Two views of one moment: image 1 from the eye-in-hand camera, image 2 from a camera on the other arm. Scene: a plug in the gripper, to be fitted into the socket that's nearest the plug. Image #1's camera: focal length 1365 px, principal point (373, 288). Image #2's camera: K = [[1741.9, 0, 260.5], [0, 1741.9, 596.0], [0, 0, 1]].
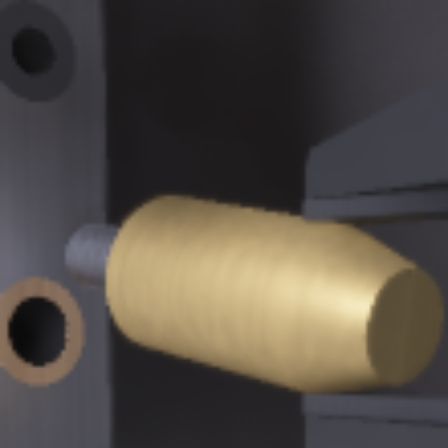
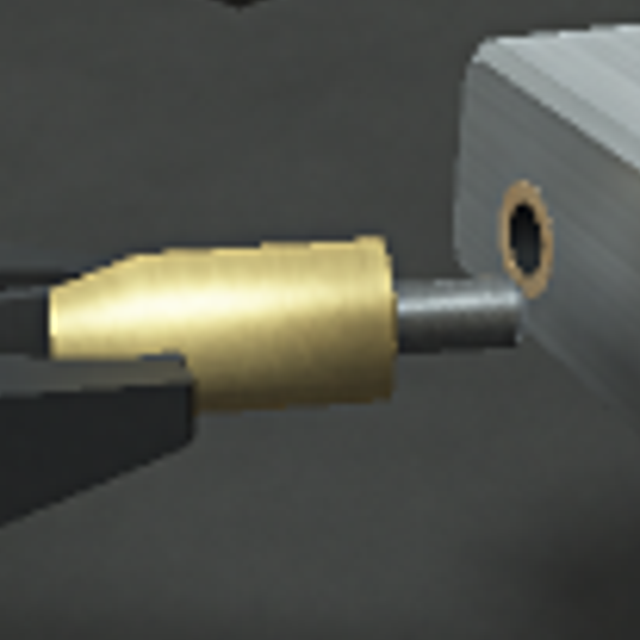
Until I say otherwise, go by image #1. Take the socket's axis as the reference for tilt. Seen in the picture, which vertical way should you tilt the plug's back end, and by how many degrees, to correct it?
Up, 13°
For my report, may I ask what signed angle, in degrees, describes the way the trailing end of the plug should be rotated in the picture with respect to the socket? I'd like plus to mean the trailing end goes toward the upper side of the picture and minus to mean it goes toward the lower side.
+13°
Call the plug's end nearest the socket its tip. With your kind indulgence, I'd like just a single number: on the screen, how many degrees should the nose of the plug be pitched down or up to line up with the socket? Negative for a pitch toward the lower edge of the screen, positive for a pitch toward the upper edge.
-13°
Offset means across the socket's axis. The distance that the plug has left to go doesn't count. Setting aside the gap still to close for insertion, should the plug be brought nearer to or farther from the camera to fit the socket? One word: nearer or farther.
nearer
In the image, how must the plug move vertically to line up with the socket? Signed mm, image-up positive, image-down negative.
-6 mm
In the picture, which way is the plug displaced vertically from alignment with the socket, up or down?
Up
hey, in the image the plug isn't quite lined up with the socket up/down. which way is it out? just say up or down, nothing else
up
